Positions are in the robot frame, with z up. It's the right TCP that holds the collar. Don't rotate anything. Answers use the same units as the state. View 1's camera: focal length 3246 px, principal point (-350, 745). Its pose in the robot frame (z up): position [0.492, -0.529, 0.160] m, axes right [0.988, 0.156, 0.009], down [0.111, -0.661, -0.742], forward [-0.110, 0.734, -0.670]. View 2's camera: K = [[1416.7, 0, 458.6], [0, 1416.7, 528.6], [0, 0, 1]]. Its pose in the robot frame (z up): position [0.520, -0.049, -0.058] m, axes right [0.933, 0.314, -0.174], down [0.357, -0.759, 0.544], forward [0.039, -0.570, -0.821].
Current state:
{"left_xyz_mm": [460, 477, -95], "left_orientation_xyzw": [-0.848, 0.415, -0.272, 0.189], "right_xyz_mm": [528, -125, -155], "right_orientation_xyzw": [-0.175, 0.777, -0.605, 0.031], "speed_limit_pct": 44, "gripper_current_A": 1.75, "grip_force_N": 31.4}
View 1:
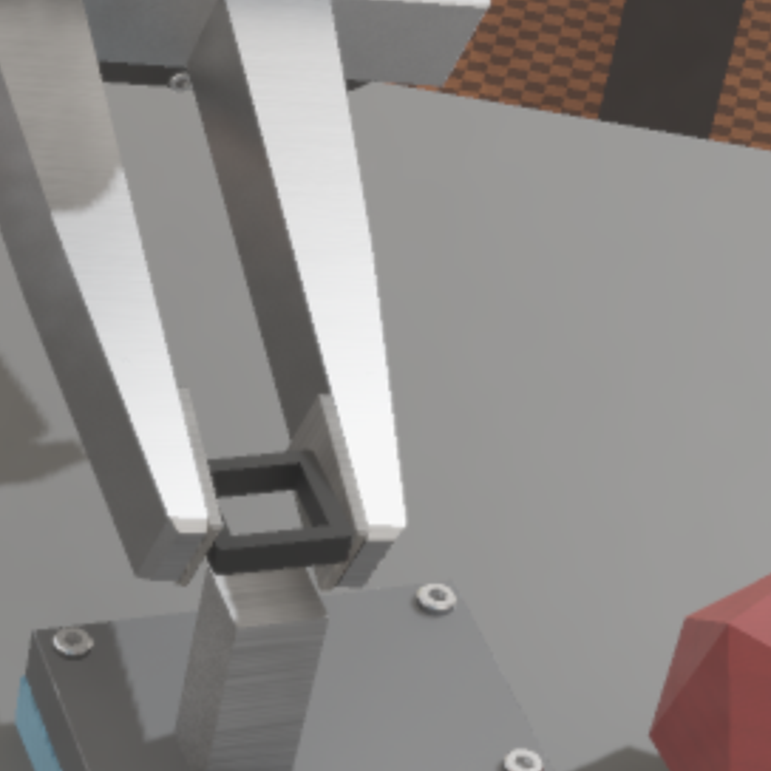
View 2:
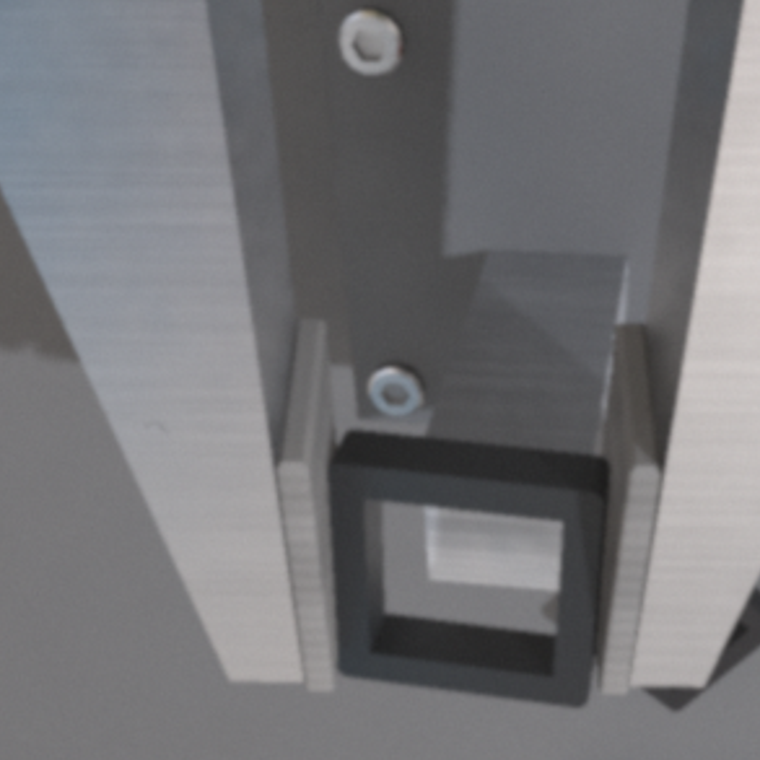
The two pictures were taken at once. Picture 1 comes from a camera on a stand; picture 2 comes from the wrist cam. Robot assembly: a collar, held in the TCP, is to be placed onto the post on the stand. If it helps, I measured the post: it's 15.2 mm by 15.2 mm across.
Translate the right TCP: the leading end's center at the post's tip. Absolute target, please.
[530, -128, -165]

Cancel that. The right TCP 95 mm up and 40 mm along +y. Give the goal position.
[528, -85, -60]
